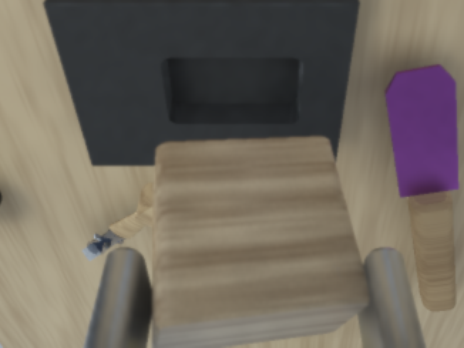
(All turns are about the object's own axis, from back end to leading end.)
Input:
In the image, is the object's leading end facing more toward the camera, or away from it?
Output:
away
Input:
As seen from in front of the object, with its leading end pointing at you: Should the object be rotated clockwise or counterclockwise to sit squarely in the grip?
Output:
clockwise
